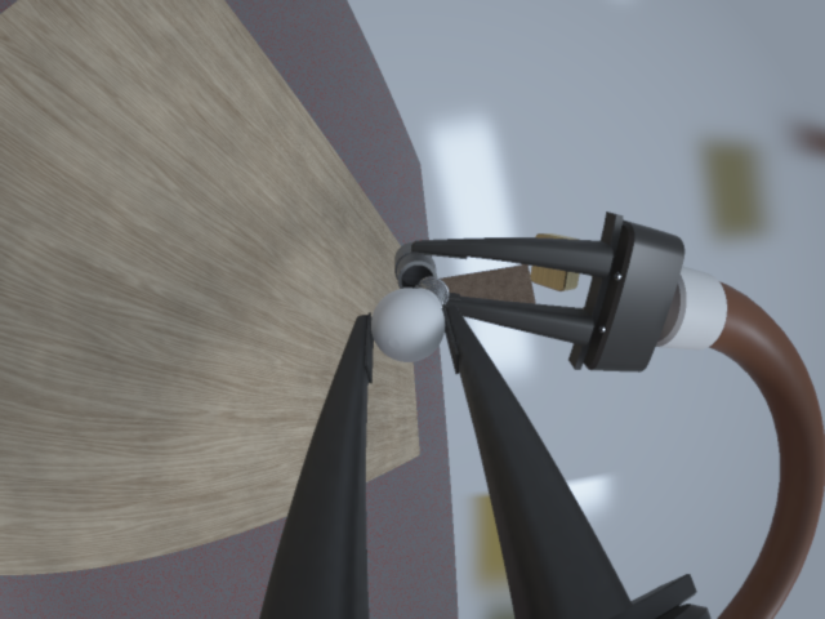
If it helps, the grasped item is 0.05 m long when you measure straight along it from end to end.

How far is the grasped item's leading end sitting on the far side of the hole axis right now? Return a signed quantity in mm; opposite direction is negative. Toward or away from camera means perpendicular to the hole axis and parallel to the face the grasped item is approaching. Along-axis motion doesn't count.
+3.1
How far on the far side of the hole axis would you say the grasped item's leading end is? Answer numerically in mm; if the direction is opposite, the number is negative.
+3.1
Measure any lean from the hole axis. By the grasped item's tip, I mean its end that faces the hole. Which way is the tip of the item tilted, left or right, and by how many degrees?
Right, 23 degrees
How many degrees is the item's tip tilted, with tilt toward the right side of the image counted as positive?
23°
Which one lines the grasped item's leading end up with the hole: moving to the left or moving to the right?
Left
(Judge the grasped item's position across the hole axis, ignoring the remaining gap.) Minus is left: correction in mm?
-5.8 mm
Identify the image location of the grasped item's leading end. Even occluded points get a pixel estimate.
(433, 292)
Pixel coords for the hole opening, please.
(417, 280)
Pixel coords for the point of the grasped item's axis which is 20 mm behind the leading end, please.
(420, 309)
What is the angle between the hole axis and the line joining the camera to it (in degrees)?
19
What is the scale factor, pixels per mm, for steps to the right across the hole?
1.9
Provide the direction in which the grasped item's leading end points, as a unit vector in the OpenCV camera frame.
[0.33, -0.41, 0.85]
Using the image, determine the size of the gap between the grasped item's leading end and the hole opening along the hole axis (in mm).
14.4
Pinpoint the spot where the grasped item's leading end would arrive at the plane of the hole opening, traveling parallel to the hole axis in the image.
(429, 282)
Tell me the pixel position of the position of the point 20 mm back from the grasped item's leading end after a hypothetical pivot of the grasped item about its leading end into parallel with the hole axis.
(438, 308)
